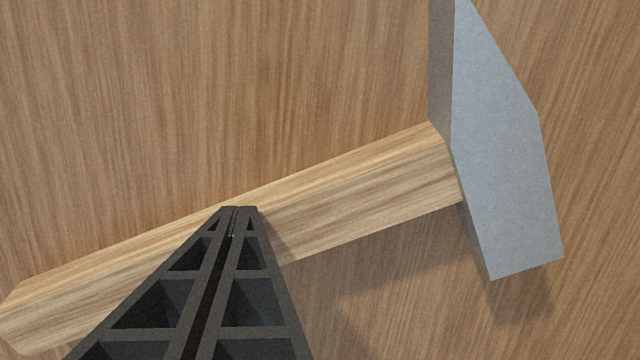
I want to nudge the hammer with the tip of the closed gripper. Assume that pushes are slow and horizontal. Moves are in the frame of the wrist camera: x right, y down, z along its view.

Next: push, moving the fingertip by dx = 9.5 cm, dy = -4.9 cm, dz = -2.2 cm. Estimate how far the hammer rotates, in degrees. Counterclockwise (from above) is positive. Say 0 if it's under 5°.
-46
